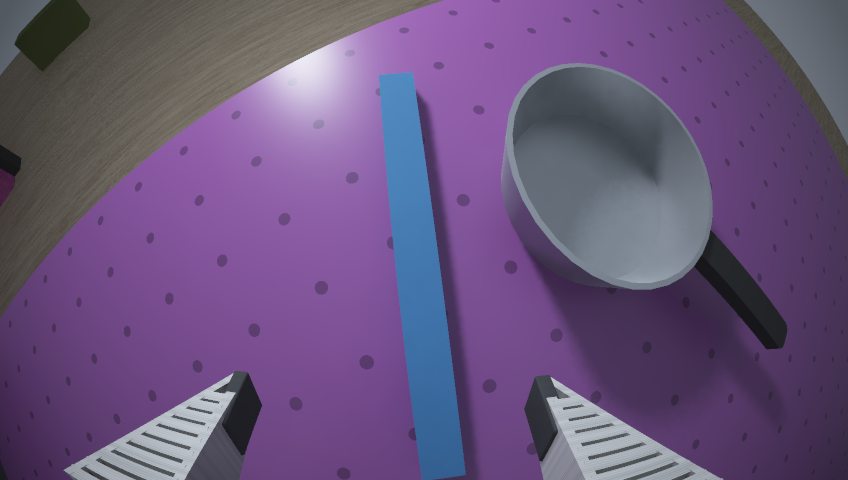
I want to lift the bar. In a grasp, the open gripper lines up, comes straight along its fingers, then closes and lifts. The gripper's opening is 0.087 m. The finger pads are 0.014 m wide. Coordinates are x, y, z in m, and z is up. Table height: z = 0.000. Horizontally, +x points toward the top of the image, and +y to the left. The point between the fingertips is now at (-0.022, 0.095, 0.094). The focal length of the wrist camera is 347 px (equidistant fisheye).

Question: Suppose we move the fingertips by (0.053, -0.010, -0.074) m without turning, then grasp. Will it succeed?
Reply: No.
